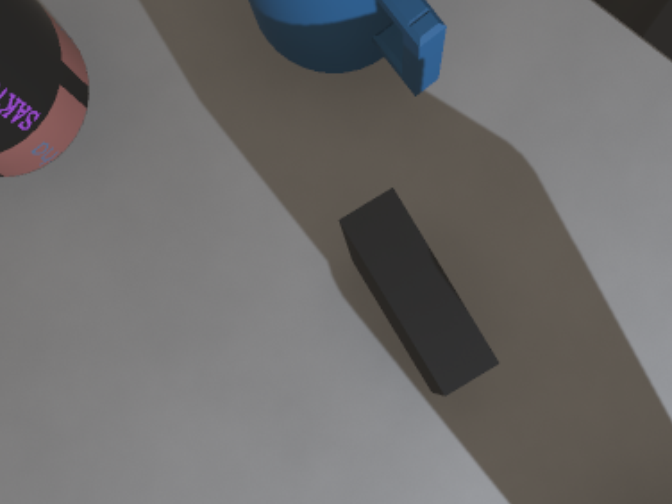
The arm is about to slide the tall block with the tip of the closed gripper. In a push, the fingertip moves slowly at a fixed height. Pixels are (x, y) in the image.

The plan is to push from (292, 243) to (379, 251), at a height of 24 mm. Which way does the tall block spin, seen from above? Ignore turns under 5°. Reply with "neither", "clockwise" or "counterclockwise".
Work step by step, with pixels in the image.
In the image, it goes mostly right.
The center of mass is at (415, 305). Projected to the push's height, it's at (413, 309).
The push's line passes above the center of mass.
Pushing right, above the center of mass, turns it clockwise.
Answer: clockwise
